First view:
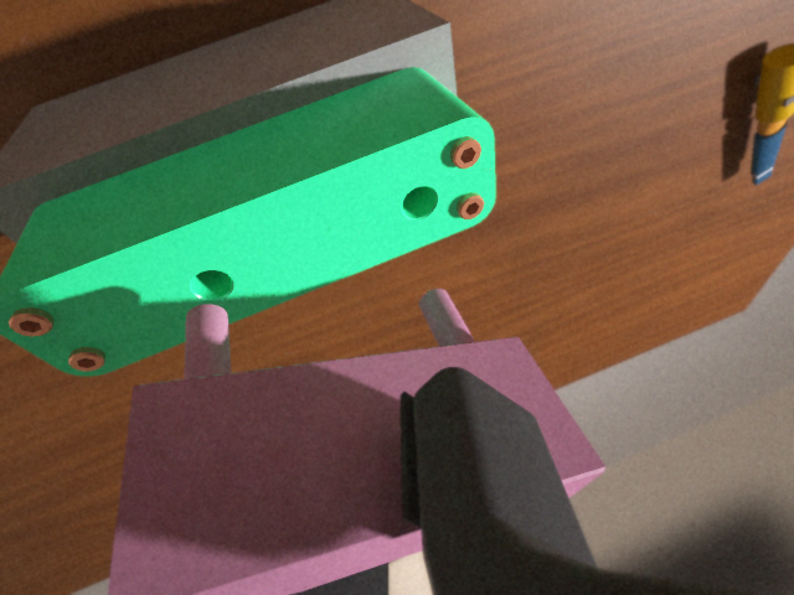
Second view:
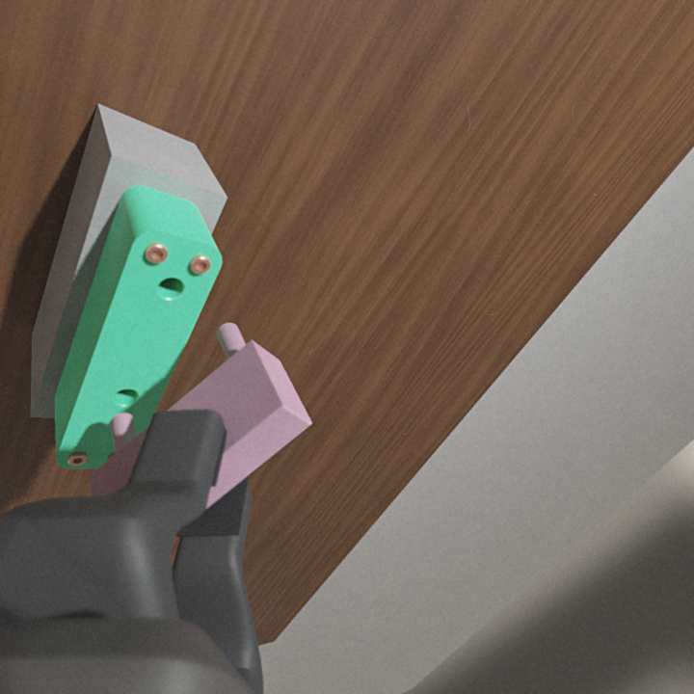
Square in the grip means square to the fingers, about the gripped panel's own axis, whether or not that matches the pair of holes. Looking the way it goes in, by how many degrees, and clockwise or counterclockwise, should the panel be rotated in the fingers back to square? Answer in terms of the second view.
It should be rotated 28.4° clockwise back to square.
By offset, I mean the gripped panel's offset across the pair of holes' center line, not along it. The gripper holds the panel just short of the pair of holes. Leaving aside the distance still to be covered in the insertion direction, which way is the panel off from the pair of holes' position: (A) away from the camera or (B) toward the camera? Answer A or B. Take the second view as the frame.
A
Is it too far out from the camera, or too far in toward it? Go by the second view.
Too far out from the camera, 4 mm.
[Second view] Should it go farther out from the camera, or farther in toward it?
Farther in toward the camera, 4 mm.
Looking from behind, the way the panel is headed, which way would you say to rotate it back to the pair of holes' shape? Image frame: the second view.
Counterclockwise.
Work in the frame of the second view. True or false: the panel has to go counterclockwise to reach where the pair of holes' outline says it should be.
True.
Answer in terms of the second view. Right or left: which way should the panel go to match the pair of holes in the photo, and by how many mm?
Left, 5 mm
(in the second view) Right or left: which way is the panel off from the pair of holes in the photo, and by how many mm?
Right, 5 mm
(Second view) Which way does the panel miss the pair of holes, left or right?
right
